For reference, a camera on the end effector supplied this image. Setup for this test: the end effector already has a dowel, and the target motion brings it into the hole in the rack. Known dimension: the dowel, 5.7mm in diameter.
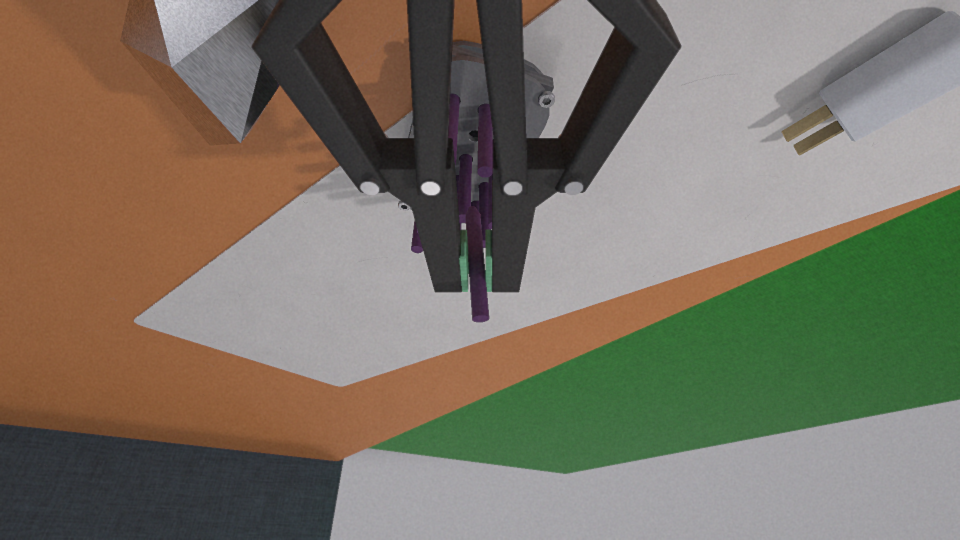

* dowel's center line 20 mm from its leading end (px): [475, 252]
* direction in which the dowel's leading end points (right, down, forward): [-0.08, -0.86, 0.50]

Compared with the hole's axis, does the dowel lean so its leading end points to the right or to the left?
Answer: left

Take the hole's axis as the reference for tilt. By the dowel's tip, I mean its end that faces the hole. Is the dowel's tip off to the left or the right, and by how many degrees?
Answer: The left, 5°
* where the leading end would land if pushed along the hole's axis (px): [474, 131]

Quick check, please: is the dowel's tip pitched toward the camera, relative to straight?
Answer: Yes

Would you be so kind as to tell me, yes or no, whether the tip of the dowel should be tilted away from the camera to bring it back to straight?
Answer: Yes
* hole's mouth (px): [475, 136]
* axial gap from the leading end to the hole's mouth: 44 mm
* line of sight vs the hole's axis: 40°

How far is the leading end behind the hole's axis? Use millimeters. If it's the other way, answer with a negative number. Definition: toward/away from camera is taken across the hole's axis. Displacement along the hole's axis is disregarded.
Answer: -2

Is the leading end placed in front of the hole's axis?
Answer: yes
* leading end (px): [472, 208]

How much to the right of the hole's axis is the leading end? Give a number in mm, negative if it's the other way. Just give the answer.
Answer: 0
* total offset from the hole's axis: 2 mm
